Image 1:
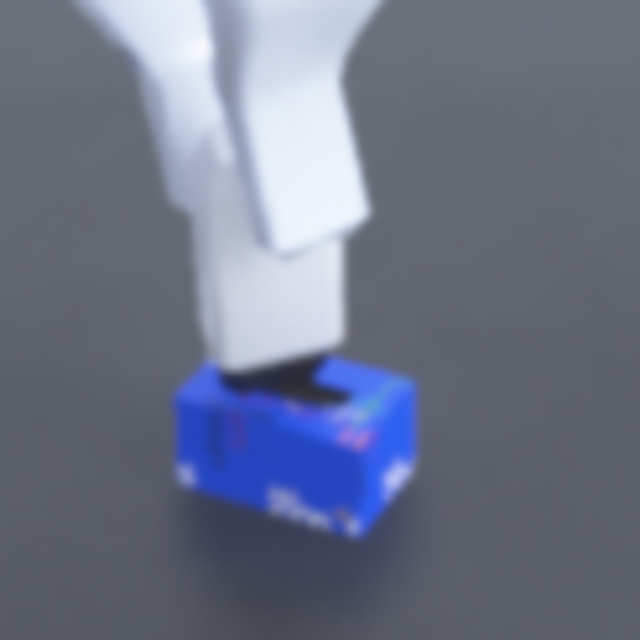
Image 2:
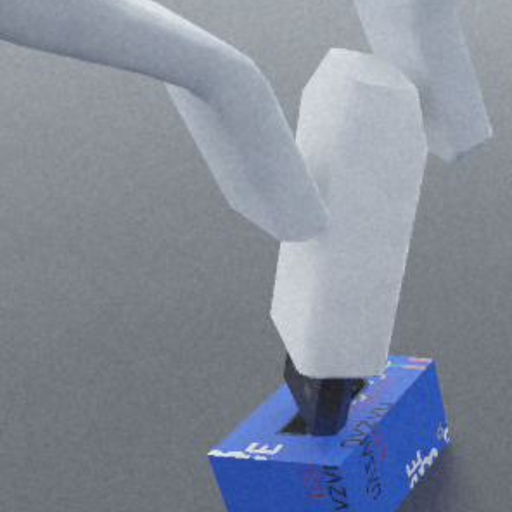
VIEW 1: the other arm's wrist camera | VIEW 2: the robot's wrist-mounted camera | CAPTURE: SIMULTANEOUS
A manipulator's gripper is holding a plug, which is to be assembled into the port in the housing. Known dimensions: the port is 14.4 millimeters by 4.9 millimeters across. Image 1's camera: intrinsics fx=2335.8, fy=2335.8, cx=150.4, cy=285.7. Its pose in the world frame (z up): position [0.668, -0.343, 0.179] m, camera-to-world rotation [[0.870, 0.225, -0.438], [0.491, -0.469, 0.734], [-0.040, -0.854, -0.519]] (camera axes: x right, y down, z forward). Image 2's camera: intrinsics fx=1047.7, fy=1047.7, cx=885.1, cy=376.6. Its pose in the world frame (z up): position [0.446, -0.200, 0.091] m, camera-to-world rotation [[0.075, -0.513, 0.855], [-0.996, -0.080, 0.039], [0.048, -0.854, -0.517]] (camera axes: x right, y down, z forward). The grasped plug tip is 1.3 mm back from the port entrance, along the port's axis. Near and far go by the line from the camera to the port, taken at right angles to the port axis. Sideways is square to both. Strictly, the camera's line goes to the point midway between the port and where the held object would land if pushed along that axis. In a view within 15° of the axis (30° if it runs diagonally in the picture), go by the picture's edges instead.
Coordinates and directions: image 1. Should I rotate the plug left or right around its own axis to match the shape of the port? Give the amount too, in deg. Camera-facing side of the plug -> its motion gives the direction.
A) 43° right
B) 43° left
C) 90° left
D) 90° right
B

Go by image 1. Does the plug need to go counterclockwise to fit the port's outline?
No

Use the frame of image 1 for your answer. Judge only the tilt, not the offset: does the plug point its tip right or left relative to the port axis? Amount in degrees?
1° right

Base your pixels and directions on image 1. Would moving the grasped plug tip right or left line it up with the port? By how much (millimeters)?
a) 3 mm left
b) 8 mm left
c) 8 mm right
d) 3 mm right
d

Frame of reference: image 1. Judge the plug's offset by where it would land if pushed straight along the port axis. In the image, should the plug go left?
No

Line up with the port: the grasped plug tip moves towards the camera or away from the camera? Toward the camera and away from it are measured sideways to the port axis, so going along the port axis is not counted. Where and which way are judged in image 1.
towards

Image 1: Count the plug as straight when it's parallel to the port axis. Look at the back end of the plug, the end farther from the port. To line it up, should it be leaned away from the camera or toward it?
Away

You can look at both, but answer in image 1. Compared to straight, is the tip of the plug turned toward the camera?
No
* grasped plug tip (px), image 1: (274, 375)
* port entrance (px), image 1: (294, 388)
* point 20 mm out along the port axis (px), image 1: (293, 252)
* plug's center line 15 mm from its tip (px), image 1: (270, 300)
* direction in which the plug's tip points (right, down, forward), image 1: [0.08, 0.64, 0.77]
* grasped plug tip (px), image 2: (316, 406)
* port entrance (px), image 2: (329, 403)
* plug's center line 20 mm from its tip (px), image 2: (339, 267)
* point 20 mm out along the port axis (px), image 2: (292, 264)
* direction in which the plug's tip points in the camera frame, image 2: [-0.36, 0.85, 0.39]
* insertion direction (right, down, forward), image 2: [-0.05, 0.85, 0.52]
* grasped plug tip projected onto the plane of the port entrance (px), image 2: (318, 414)
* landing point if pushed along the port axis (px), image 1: (274, 383)

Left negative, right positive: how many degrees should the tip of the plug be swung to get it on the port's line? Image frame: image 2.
19°
